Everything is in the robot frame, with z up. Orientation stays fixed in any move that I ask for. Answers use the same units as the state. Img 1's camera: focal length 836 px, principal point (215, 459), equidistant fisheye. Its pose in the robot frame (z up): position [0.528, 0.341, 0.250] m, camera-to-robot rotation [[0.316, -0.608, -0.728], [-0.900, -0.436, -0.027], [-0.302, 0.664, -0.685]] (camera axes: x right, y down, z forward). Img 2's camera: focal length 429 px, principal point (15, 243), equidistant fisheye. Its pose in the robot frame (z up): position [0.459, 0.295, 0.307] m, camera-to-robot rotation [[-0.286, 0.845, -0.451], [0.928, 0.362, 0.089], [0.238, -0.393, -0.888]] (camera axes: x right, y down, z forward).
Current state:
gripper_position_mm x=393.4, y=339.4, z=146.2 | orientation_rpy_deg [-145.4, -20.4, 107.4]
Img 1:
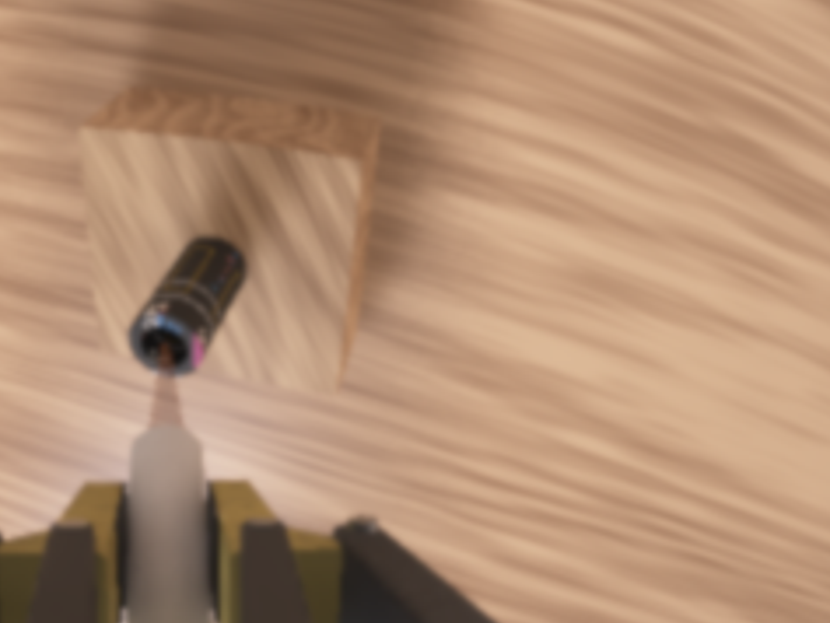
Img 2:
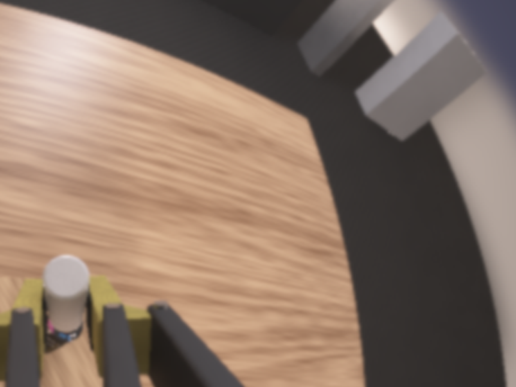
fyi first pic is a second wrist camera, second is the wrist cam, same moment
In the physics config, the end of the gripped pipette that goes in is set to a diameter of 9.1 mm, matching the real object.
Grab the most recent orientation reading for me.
[-145.4, -20.4, 107.4]

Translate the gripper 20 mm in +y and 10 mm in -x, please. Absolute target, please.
x=383.4, y=359.4, z=146.2
